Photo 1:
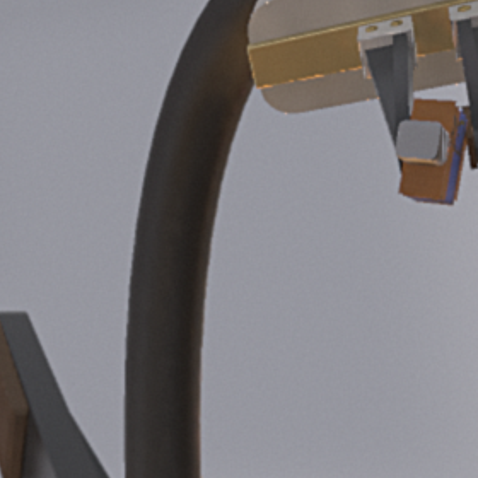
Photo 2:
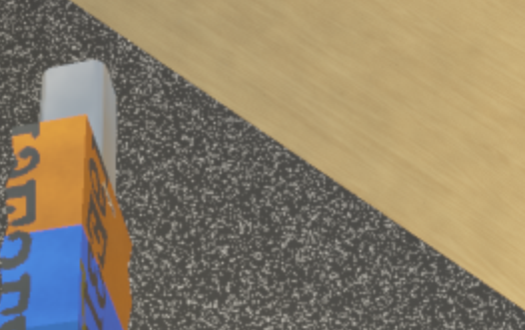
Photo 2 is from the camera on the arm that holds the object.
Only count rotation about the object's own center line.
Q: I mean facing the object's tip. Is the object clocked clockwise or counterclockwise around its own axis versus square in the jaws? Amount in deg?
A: Clockwise, 16°

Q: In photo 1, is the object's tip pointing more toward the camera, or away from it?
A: Toward

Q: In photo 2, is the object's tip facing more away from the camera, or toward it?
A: Away

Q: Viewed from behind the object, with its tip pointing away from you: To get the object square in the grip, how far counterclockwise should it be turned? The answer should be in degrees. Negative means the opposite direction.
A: -16
